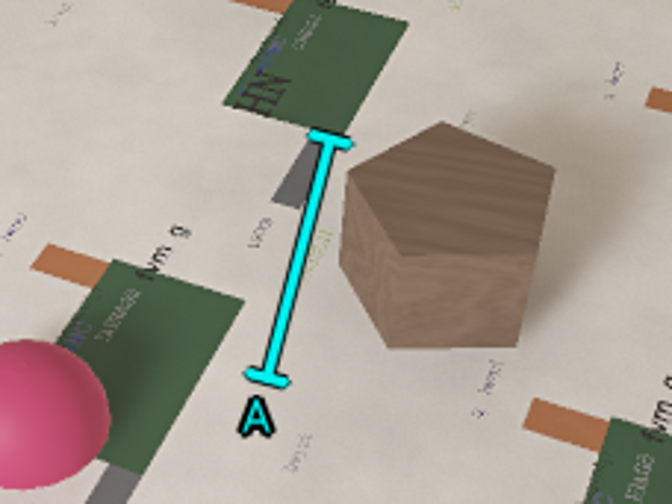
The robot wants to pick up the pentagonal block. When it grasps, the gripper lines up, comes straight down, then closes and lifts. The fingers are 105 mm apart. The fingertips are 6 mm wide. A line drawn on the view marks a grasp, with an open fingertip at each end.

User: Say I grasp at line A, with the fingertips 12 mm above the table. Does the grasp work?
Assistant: No
